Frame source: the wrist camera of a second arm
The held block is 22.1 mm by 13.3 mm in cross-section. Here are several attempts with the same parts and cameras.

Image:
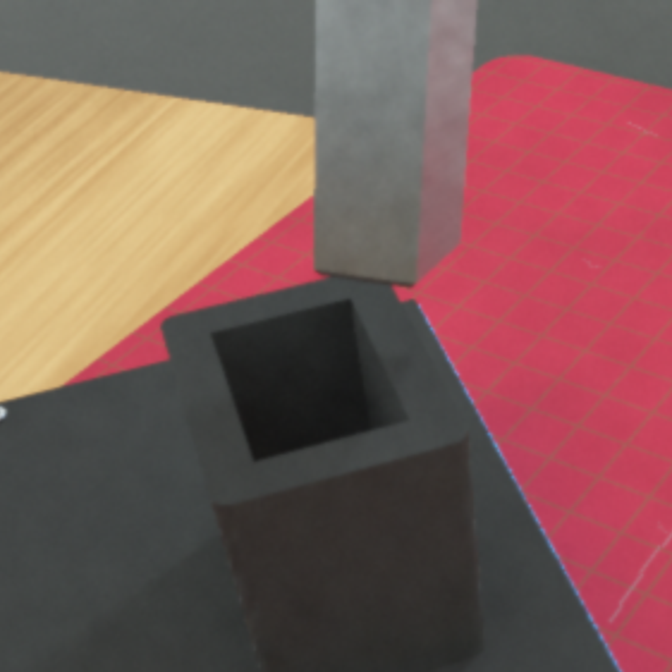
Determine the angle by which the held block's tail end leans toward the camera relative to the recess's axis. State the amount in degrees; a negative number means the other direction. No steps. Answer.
-17.6
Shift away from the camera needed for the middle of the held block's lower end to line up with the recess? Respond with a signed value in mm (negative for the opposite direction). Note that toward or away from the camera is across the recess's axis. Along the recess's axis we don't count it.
-0.8
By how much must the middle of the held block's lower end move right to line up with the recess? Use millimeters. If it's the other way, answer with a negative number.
-13.6
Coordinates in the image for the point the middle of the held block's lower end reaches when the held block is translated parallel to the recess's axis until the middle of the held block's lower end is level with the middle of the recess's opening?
(401,357)

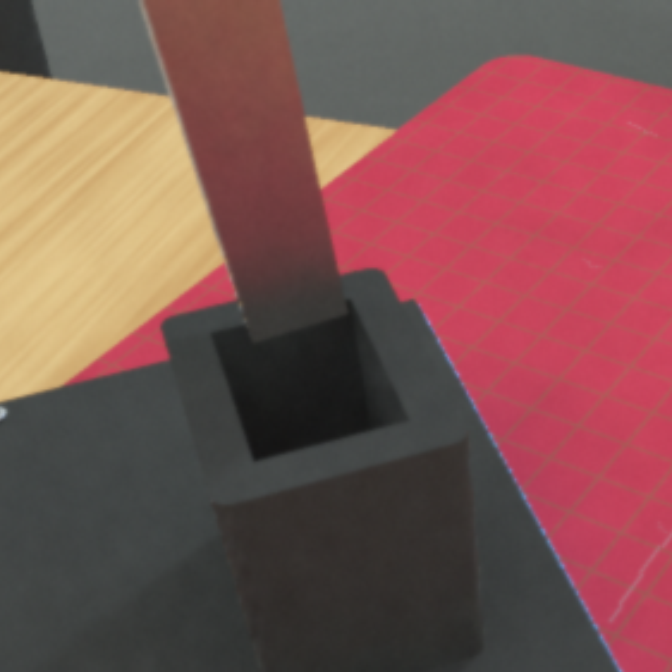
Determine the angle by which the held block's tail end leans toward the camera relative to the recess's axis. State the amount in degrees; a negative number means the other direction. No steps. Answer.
11.4
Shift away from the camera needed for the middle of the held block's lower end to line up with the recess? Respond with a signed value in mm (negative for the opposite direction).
-10.6
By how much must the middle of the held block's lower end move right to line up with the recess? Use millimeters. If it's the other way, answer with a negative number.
0.8
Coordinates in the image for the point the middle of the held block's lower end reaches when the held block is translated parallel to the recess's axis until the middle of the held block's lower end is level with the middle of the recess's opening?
(291,331)

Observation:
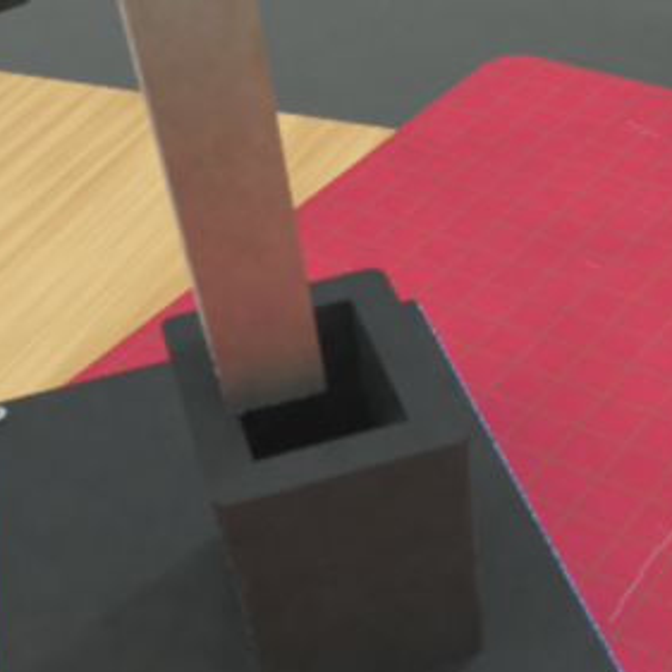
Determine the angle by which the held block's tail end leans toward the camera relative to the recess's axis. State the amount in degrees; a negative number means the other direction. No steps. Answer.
0.1
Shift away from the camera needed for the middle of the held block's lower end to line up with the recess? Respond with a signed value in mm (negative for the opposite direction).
-3.5
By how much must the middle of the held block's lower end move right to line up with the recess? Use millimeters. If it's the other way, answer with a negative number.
5.3
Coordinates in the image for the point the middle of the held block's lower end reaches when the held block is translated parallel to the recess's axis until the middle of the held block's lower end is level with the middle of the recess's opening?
(264,366)

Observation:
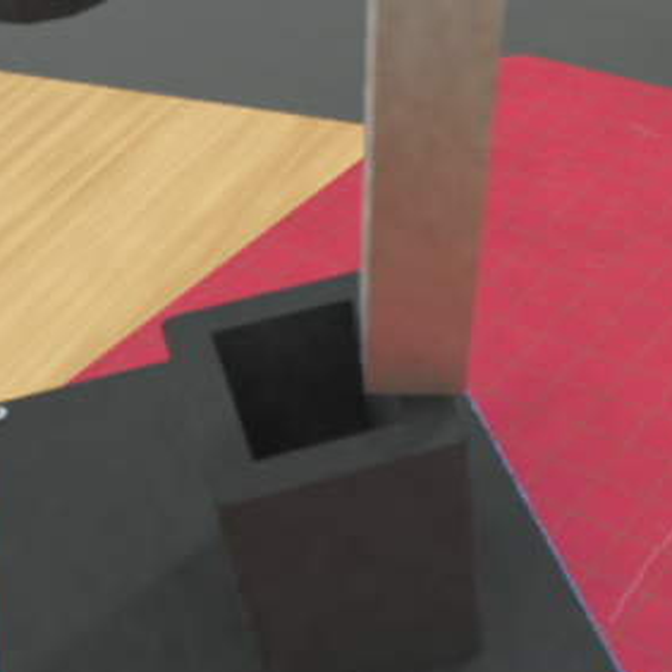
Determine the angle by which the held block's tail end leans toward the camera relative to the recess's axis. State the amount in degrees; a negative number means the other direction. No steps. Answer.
-1.5
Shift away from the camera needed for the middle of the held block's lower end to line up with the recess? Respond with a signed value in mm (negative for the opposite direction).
-0.2
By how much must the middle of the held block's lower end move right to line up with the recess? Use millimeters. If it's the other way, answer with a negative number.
-14.8
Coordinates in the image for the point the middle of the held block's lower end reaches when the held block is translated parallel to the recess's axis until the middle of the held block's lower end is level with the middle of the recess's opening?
(410,358)

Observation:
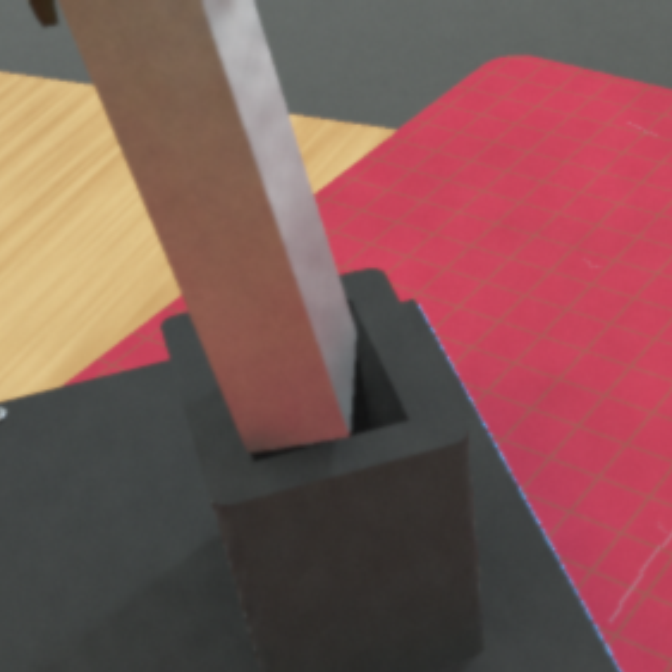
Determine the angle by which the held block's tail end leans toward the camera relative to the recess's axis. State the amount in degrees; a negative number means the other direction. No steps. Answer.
-2.5
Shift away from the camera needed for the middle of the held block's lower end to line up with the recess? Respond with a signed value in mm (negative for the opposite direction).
7.2
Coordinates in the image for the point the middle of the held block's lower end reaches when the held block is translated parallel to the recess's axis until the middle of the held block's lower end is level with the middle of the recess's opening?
(308,407)

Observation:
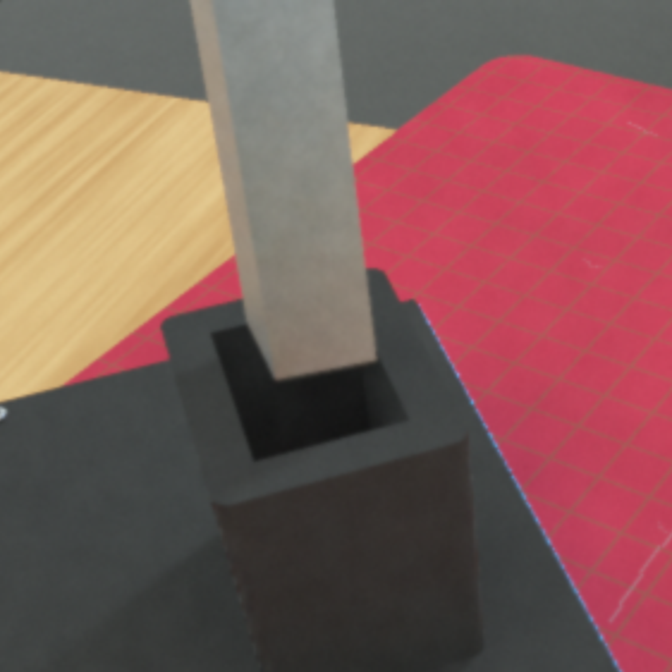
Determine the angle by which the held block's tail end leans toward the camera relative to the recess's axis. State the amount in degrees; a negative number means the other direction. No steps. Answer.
-14.4
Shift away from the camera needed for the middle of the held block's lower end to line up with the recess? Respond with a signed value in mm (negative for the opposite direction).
-0.2
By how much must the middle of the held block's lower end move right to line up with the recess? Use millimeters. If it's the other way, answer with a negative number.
-1.3
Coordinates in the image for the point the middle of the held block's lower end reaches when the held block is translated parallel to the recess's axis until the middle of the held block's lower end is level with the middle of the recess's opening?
(314,372)

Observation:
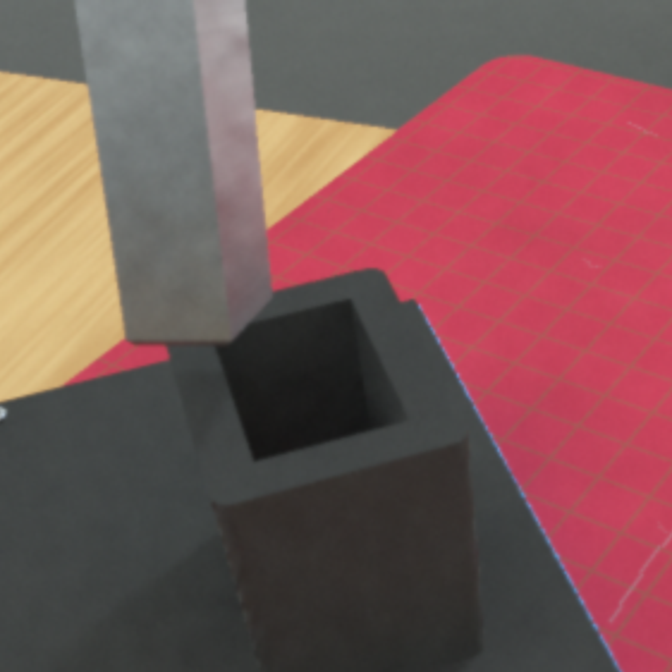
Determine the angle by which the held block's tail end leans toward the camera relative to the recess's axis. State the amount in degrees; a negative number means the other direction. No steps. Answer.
-20.4
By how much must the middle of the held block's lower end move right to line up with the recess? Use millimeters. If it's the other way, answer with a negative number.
11.7
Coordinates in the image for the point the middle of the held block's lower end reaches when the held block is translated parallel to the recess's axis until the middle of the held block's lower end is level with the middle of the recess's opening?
(221,391)
